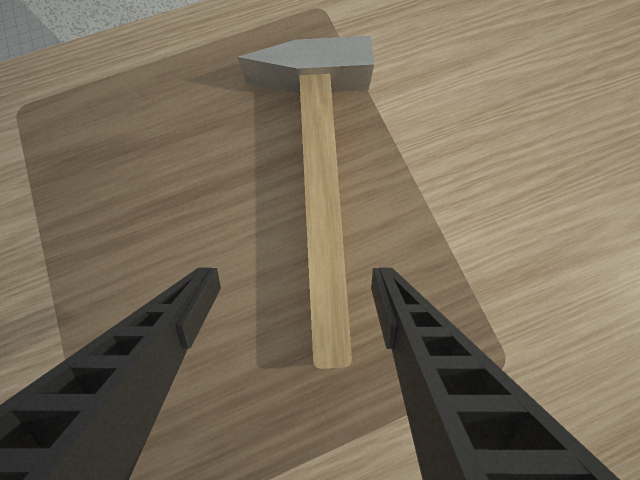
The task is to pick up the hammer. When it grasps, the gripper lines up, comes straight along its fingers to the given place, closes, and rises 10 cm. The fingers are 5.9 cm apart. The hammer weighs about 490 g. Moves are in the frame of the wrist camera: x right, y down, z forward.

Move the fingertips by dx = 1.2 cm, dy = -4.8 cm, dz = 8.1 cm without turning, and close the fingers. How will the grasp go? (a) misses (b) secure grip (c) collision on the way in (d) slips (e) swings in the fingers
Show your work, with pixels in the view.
Open fingertips: (280, 189) and (368, 189)
Their height above the table: 2.7 cm
Way in: clear.
Between the pads: nothing. They close 0.6 cm short of it.
Answer: a

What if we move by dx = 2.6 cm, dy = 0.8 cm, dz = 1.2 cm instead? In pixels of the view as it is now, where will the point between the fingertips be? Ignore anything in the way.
(359, 292)

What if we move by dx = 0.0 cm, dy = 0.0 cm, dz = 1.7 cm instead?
(298, 273)

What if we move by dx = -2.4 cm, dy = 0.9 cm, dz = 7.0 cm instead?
(267, 278)

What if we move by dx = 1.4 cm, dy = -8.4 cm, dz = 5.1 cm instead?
(328, 116)
